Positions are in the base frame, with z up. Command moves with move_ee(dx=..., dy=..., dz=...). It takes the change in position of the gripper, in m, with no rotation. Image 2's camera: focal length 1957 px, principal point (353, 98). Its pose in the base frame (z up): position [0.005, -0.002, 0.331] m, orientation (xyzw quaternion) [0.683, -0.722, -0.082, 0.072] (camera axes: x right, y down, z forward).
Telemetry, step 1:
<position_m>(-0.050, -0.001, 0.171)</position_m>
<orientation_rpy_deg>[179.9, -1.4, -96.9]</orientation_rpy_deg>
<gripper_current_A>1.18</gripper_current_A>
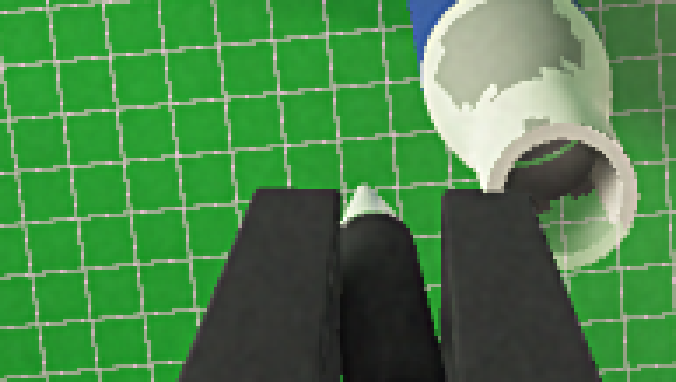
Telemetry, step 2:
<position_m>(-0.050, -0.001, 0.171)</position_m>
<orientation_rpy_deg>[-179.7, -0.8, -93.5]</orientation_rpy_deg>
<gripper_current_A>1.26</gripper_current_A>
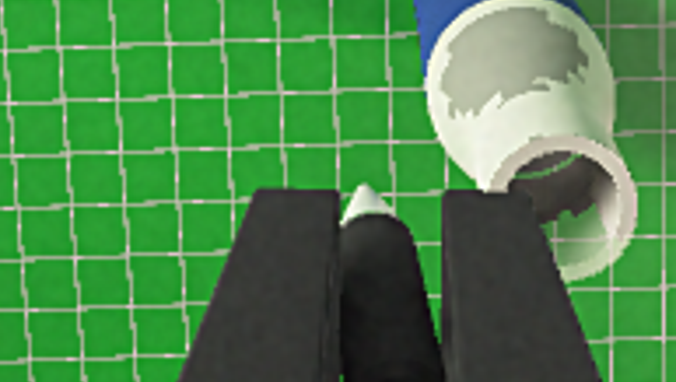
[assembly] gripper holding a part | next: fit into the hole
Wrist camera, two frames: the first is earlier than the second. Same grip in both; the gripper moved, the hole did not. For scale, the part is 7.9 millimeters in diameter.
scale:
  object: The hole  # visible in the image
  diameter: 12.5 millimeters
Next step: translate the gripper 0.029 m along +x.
move_ee(dx=0.029, dy=0.000, dz=0.000)
